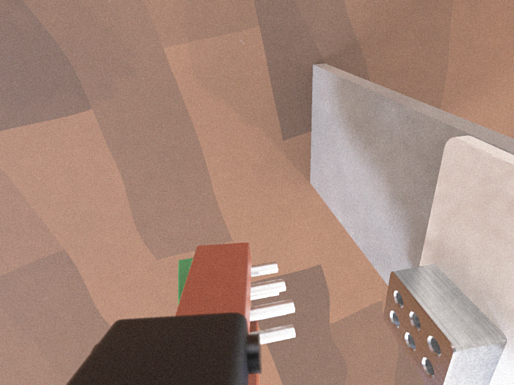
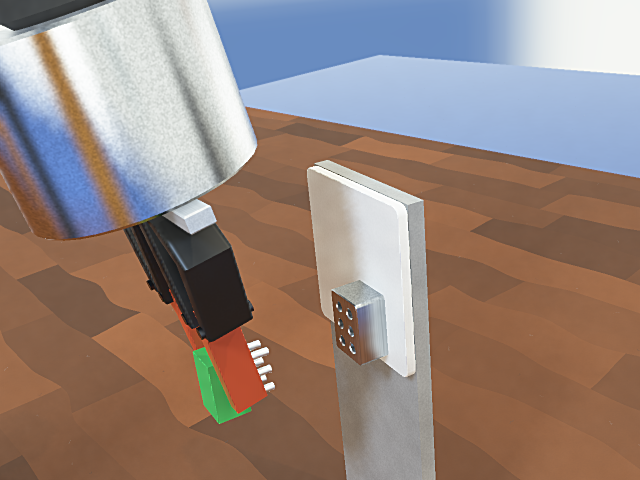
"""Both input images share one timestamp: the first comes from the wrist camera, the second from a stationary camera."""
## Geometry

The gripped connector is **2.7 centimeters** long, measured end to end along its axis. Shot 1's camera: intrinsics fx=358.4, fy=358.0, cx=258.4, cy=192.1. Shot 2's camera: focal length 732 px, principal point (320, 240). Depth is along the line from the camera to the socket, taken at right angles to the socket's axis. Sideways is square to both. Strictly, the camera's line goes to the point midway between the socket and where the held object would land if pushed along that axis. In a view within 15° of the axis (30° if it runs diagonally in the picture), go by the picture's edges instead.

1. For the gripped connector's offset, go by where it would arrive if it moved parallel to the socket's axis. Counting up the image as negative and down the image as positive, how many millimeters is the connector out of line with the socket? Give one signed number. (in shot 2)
+2.9 mm
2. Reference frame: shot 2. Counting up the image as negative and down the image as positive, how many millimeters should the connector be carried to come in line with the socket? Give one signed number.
-2.9 mm
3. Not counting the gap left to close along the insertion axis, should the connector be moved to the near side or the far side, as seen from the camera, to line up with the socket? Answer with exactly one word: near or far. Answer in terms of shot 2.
near
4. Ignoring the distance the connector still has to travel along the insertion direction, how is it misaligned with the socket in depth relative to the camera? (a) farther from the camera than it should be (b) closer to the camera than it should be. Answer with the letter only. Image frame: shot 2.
a
